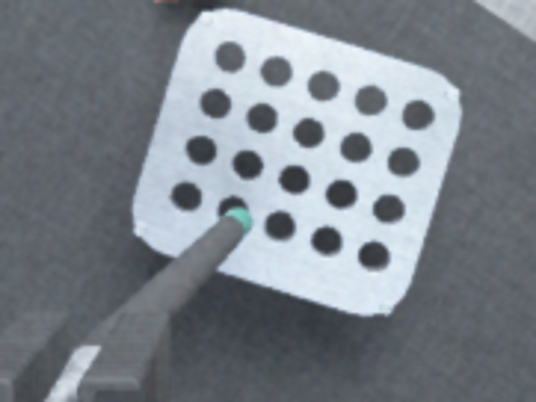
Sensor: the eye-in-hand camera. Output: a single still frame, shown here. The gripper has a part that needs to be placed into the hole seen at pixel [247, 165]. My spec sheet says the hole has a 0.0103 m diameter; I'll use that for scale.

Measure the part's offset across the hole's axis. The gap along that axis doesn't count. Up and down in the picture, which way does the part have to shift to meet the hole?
Up
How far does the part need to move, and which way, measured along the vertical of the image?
14 mm toward the top
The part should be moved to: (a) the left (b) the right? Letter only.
b
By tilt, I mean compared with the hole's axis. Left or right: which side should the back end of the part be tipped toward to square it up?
Right
